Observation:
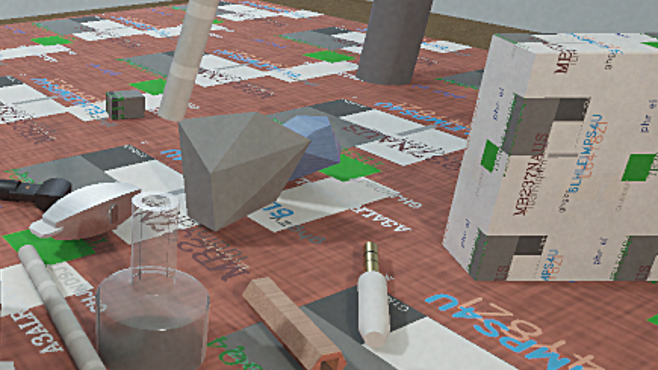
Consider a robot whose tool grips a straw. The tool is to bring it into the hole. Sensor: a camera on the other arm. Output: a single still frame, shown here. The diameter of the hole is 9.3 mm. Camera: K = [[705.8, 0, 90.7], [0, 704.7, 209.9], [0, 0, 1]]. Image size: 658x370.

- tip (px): (170, 115)
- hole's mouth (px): (155, 200)
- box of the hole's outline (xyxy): [141, 194, 170, 207]
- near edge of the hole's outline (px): (155, 207)
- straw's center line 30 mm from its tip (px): (199, 18)
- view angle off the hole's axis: 64.6 degrees
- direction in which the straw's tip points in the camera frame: [-0.21, 0.85, 0.49]
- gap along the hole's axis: 29 mm
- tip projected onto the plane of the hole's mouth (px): (166, 203)
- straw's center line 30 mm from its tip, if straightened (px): (175, 14)

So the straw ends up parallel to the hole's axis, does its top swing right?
no

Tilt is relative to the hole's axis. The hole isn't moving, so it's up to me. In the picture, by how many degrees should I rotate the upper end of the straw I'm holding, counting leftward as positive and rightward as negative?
12.9°

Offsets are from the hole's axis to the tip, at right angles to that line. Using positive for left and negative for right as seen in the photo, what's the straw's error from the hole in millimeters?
-4 mm

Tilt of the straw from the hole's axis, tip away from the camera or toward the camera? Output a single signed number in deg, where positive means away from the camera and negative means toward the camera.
+2.4

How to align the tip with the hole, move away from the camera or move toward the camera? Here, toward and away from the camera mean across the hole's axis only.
away

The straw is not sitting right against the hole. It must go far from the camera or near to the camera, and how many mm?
Far from the camera, by 2 mm.
